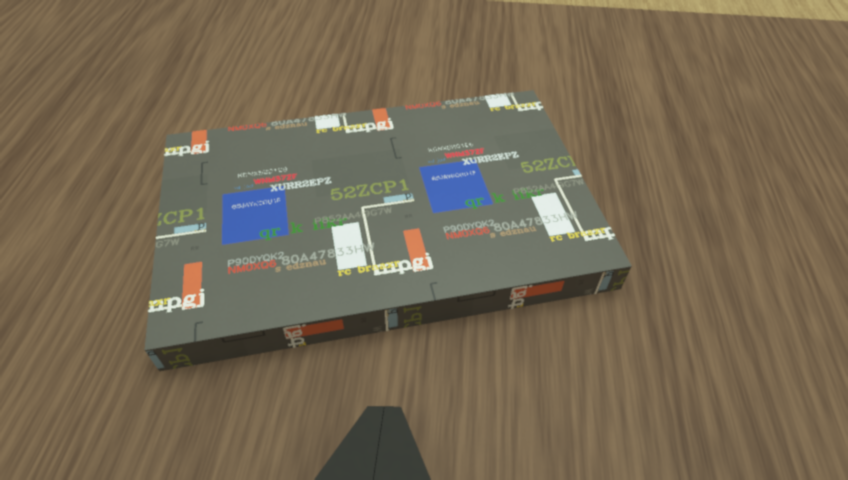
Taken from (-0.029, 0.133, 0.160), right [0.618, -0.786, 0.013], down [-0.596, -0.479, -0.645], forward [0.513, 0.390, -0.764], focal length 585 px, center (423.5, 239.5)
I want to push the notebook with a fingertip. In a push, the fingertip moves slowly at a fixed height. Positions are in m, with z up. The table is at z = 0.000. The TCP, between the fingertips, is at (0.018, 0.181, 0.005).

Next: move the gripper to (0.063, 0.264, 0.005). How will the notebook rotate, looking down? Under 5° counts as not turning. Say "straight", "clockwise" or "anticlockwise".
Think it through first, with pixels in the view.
The push goes from (384, 416) to (292, 191).
In the view, it goes mostly up.
The center of mass is at (378, 206).
The push's line passes left of the center of mass.
Pushing up, left of the center of mass, turns it clockwise.
Answer: clockwise
